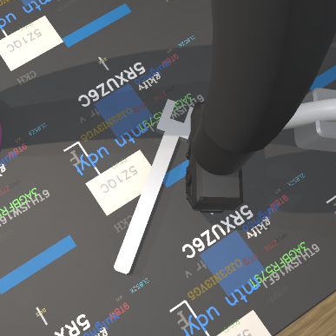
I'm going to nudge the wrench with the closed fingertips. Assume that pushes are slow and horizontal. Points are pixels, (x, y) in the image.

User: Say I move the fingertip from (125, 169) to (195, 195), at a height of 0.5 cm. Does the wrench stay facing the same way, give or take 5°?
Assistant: No.
